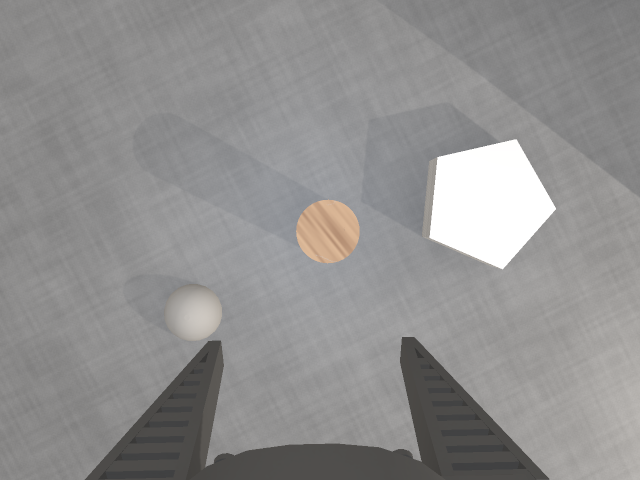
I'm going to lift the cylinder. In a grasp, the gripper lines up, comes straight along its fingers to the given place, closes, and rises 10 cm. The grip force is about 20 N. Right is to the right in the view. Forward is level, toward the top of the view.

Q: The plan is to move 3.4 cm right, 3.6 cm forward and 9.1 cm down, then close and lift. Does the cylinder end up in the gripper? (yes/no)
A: no
